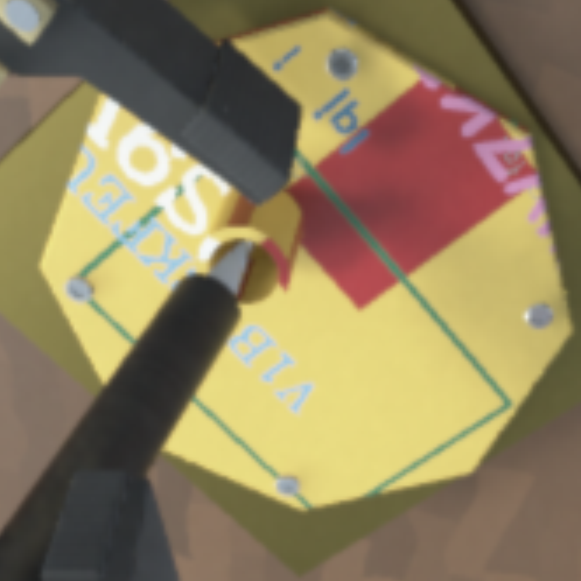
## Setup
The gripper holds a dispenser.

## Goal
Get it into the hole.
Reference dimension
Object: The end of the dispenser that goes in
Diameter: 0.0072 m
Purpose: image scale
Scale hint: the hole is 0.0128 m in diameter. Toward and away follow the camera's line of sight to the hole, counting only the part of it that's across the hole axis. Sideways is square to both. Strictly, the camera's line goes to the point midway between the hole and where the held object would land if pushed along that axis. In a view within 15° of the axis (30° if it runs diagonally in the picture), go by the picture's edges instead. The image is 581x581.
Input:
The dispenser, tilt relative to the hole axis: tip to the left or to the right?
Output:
right
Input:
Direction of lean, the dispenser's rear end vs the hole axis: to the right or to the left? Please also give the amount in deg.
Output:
left, 8°
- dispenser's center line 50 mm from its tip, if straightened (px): (194, 389)
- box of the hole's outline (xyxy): [208, 238, 278, 304]
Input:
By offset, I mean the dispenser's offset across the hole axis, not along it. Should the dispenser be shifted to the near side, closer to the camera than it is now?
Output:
No
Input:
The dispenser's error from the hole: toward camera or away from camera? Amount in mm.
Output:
Toward camera, 6.7 mm.
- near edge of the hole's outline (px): (254, 241)
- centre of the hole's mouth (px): (243, 271)
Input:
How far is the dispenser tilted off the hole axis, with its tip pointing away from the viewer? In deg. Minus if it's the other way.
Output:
-10
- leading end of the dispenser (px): (247, 243)
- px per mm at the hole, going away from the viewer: 4.9
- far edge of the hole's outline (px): (233, 301)
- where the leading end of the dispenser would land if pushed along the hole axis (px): (249, 237)
